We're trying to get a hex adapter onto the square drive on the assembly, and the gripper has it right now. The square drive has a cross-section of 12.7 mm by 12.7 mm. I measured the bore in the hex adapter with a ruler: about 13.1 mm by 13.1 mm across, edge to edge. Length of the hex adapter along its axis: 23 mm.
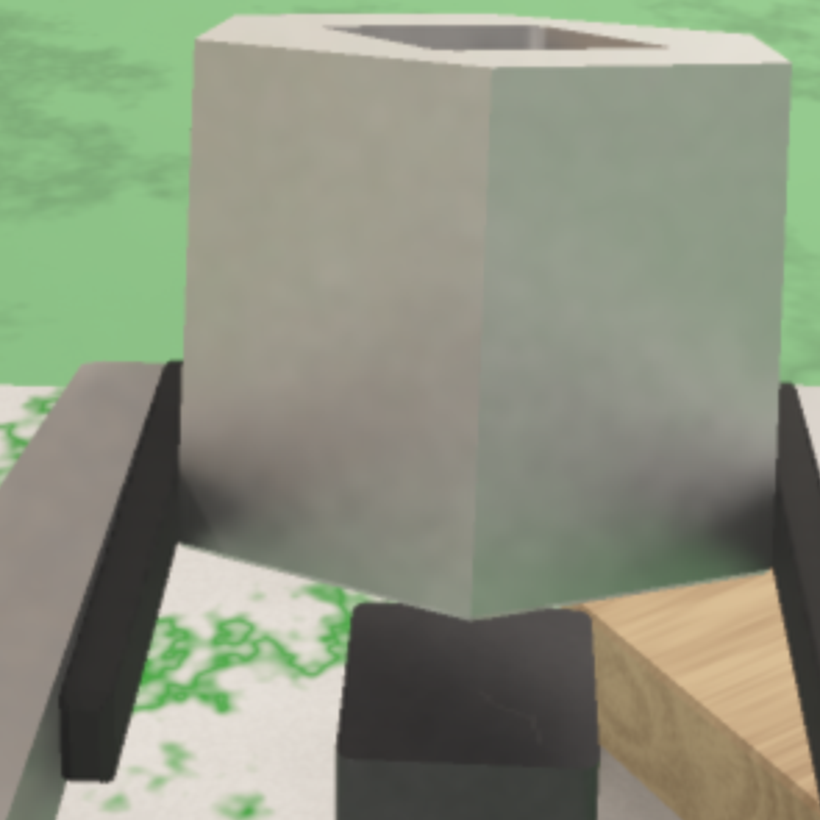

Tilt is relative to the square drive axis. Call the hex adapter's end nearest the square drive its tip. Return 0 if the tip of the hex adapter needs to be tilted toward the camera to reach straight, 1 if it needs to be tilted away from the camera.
1
